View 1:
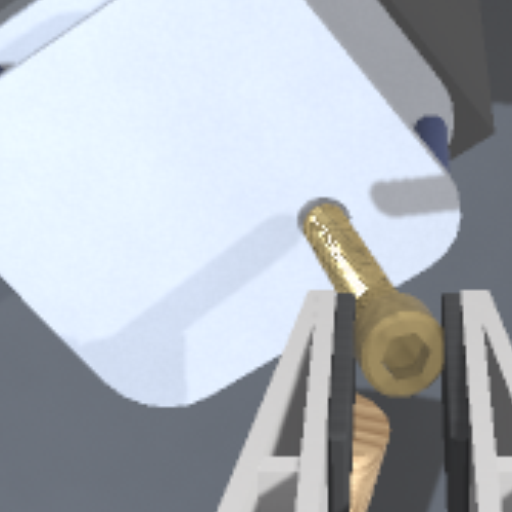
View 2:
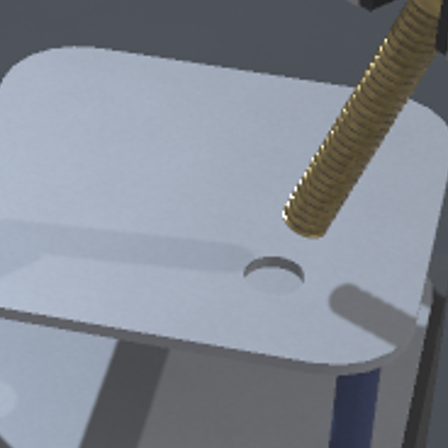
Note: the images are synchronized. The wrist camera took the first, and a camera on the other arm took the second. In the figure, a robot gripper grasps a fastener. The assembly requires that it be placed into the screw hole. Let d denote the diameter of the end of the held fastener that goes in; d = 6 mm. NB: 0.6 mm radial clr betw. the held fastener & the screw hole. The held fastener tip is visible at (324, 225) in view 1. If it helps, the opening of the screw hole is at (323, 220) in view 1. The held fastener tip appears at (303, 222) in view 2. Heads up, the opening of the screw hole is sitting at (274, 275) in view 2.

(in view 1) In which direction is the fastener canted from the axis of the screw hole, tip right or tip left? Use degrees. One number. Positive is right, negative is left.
-13
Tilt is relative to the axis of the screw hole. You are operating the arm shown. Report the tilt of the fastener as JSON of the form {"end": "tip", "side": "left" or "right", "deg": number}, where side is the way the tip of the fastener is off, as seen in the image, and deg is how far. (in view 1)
{"end": "tip", "side": "left", "deg": 13}
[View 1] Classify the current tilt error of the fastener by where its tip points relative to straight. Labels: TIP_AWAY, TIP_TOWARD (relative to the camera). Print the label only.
TIP_AWAY
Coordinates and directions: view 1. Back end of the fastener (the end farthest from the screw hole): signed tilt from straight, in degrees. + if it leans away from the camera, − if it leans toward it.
-16°
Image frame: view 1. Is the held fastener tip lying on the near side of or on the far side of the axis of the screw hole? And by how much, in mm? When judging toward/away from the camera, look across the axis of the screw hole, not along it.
3.7 mm to the near side
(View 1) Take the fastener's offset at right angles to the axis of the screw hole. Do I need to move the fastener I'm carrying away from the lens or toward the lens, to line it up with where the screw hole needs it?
I need to move it away from the lens.
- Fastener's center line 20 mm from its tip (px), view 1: (359, 281)
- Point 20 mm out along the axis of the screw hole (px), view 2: (286, 140)
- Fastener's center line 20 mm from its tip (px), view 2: (378, 98)
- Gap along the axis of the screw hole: 6.5 mm
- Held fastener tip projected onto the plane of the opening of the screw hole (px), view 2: (299, 265)
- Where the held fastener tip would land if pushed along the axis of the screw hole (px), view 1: (326, 197)
